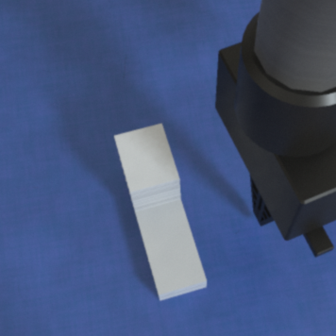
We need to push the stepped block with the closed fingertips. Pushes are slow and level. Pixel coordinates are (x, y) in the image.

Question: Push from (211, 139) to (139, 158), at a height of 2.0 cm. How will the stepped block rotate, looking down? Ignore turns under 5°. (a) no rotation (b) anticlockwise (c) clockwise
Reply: b
